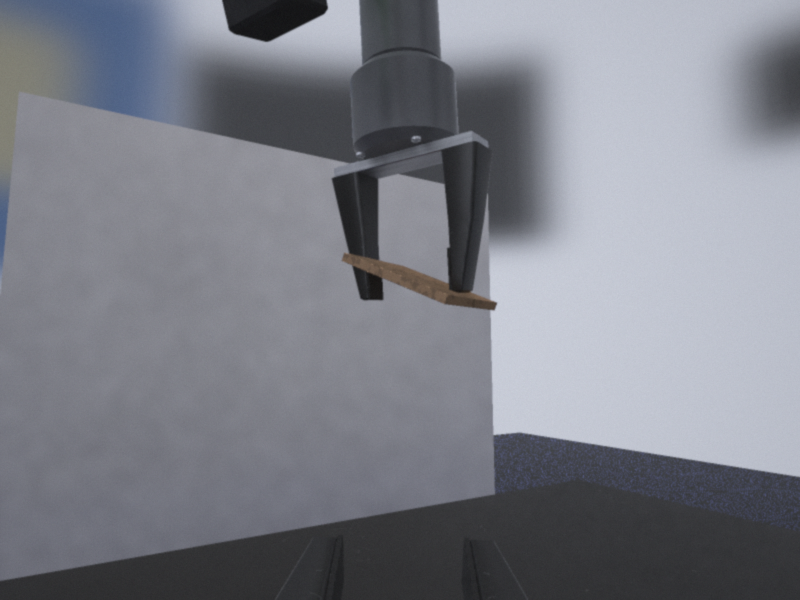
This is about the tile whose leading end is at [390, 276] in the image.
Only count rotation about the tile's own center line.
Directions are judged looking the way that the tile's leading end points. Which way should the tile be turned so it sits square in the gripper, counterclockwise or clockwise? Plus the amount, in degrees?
Clockwise, 24°

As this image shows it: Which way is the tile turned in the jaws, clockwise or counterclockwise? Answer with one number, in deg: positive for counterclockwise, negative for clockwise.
-24

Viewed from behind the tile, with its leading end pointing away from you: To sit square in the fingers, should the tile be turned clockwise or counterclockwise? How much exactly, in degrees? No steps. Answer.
Clockwise, 24°

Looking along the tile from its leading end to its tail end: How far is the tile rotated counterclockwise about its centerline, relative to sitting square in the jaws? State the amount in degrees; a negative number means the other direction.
-24
